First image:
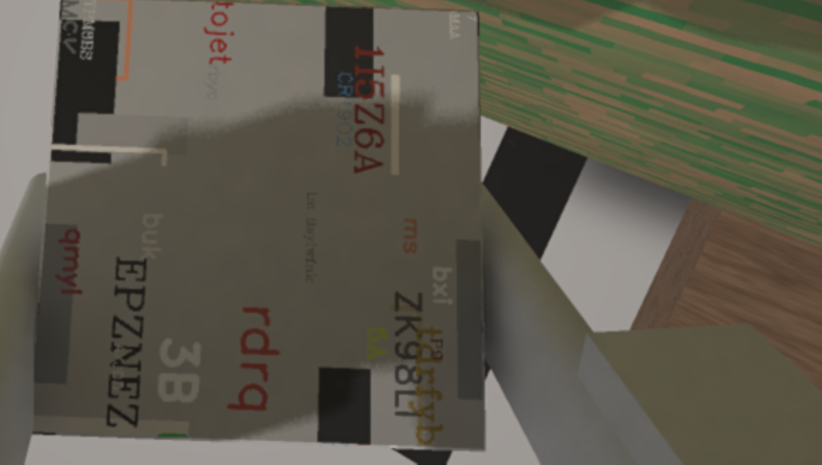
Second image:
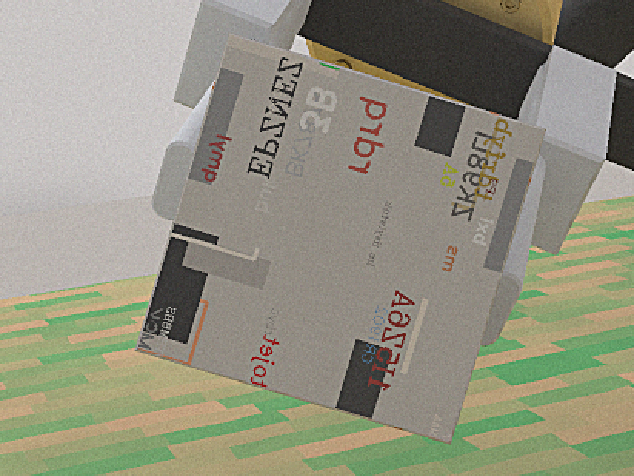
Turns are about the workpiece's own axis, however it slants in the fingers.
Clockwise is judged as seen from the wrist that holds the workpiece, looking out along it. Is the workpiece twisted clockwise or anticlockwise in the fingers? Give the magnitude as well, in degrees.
Clockwise, 5°

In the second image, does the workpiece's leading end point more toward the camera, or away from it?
Toward
